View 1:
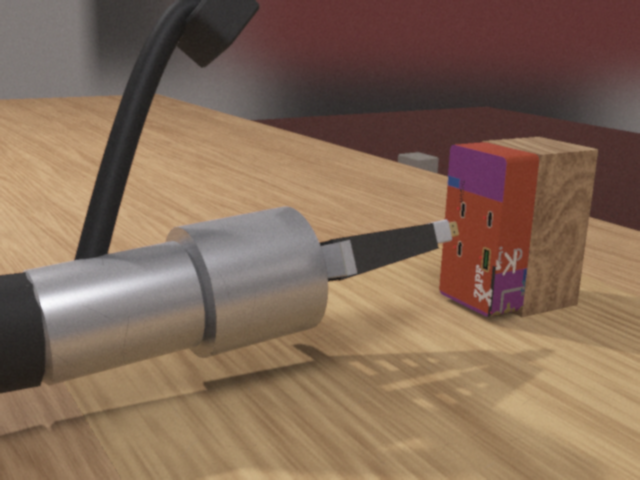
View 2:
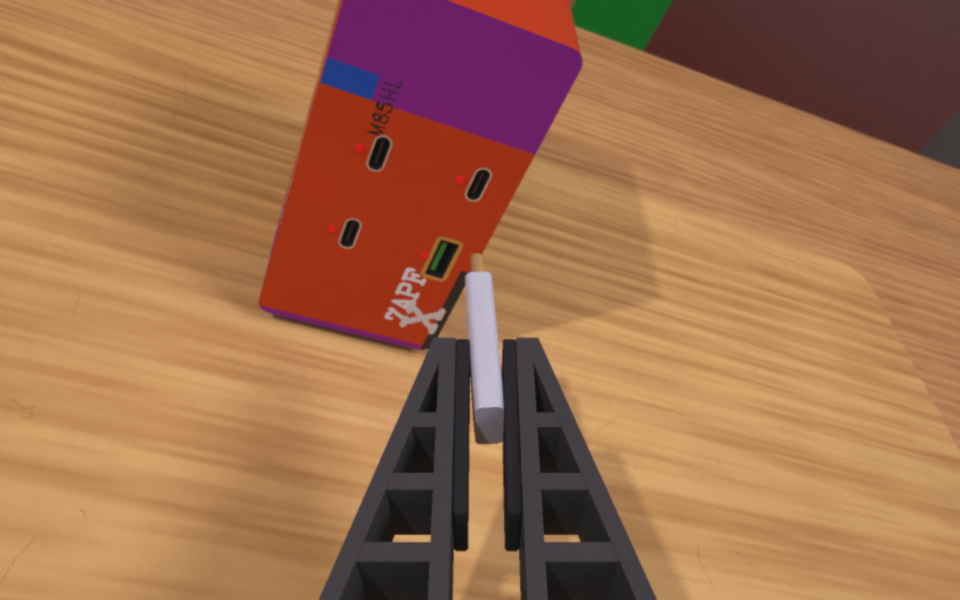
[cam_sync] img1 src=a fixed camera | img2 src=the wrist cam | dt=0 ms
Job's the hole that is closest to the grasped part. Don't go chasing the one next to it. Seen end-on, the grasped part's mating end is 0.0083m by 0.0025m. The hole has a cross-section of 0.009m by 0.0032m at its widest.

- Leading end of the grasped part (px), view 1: (456, 228)
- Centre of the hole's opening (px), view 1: (489, 219)
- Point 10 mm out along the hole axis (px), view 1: (476, 221)
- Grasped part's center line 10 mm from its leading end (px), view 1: (443, 231)
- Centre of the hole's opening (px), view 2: (478, 184)
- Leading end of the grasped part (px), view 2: (476, 266)
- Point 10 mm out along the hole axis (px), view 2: (479, 212)
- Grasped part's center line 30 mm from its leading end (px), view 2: (485, 383)
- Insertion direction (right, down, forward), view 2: [-0.02, -0.71, 0.71]
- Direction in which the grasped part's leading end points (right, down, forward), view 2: [-0.06, -0.74, 0.67]
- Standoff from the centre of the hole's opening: 25 mm
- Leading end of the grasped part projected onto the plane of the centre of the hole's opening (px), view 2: (474, 193)
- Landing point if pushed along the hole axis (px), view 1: (489, 223)

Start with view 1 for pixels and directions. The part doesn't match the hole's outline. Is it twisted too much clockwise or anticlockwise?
anticlockwise

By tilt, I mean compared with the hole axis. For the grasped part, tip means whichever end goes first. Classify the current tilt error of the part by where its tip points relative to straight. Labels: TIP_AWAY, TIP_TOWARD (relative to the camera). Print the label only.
TIP_AWAY

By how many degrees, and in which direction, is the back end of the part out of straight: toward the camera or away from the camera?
3°, toward the camera

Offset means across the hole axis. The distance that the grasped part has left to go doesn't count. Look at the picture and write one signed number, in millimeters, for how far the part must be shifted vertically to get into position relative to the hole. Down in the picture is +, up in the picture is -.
-3 mm

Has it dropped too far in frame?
Yes

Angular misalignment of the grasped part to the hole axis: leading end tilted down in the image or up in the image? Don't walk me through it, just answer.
Up

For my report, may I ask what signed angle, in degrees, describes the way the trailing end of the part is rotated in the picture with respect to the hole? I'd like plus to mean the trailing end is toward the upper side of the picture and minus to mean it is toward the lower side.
-3°

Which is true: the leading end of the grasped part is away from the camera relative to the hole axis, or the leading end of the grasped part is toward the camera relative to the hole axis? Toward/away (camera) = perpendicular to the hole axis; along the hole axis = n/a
Away

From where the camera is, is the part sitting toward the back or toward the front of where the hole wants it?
back

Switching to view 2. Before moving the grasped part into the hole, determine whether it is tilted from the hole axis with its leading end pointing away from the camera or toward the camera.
Toward

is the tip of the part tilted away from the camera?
no
